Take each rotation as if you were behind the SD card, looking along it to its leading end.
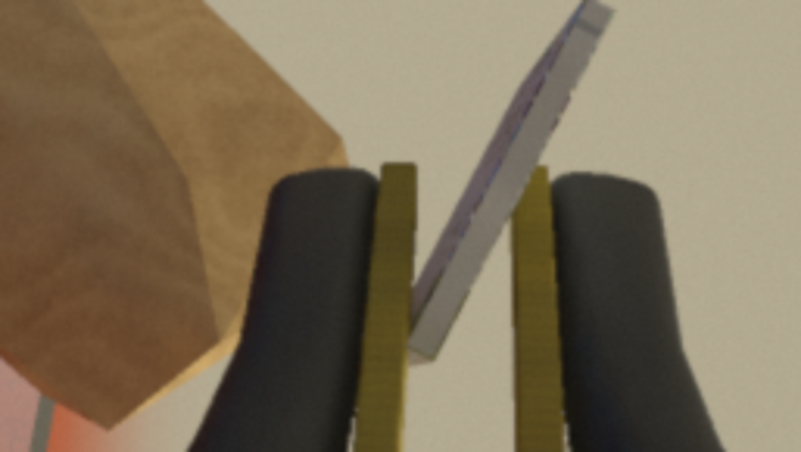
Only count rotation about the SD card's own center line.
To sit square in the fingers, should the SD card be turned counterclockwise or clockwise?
counterclockwise
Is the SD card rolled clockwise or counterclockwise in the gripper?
clockwise
